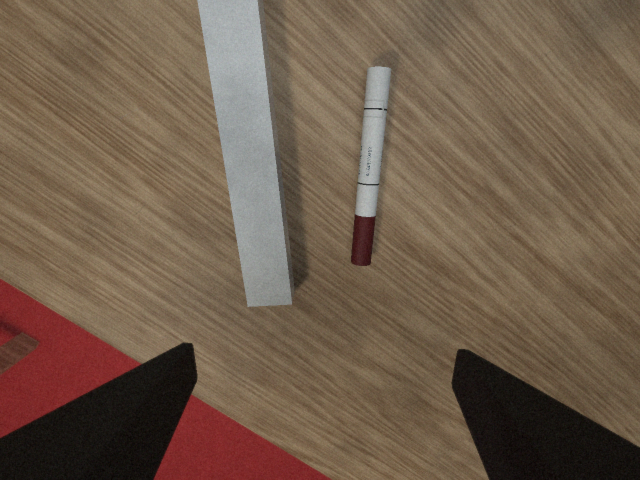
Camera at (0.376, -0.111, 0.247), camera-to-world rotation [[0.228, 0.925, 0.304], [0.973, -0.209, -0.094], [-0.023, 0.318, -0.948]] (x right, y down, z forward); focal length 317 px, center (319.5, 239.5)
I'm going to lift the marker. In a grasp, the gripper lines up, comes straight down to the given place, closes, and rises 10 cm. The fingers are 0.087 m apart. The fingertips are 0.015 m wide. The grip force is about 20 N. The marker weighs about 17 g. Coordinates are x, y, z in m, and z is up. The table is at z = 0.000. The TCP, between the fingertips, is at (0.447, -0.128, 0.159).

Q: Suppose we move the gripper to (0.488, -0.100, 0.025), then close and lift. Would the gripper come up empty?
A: Yes
